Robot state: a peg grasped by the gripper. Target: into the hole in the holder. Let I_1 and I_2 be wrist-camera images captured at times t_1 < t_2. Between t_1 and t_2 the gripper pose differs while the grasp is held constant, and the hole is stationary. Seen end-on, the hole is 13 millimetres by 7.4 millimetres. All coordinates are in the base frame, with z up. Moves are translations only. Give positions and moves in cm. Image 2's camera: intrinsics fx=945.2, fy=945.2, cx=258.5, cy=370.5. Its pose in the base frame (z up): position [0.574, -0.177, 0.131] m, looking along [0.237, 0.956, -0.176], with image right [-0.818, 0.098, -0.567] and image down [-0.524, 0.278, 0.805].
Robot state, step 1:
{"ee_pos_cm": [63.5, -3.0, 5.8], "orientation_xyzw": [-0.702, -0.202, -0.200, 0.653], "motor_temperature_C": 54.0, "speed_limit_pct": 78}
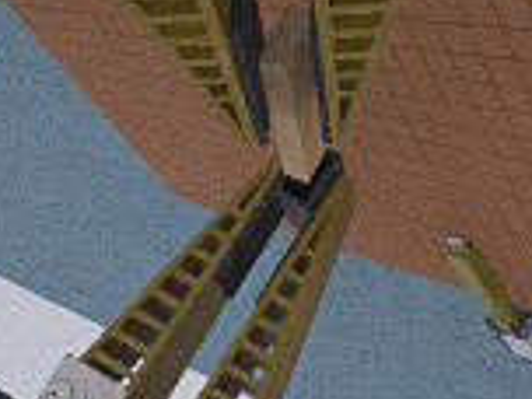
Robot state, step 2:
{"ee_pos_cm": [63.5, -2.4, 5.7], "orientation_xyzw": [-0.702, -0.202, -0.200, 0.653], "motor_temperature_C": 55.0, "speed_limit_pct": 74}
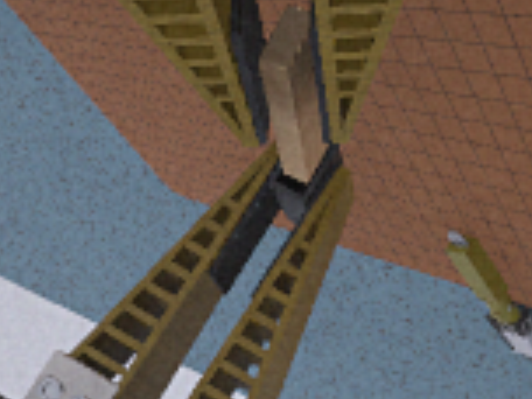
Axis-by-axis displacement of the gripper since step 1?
[0.0, 0.6, -0.1]
